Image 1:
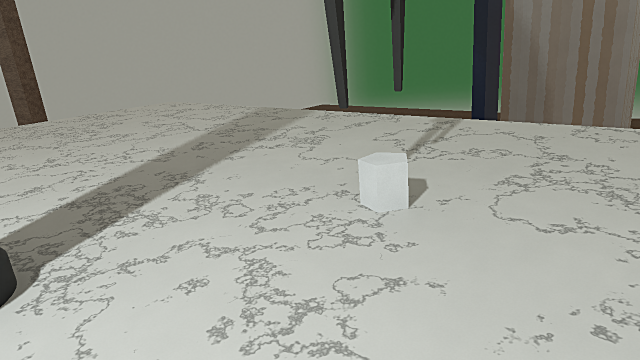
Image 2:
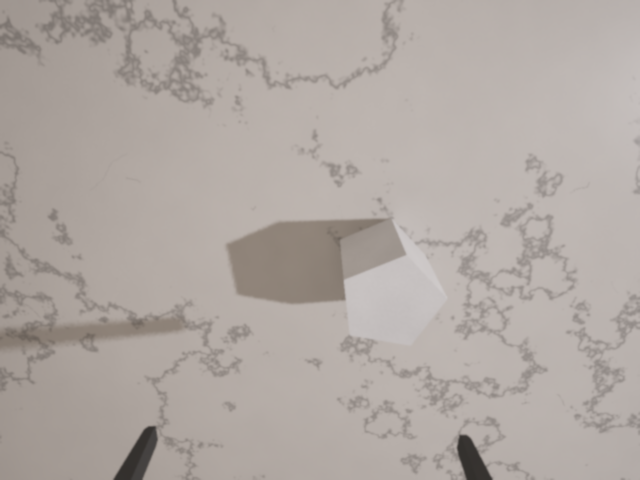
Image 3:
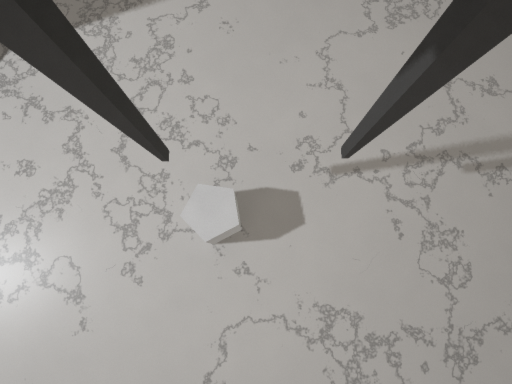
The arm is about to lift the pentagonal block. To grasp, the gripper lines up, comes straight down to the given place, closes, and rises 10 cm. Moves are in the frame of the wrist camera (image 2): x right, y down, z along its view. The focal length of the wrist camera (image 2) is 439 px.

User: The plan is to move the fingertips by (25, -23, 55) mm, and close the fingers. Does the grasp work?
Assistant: No

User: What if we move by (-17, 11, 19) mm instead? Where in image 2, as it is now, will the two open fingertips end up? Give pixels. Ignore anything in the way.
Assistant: (125, 440) and (386, 447)

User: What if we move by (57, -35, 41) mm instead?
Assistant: (350, 290) and (574, 297)
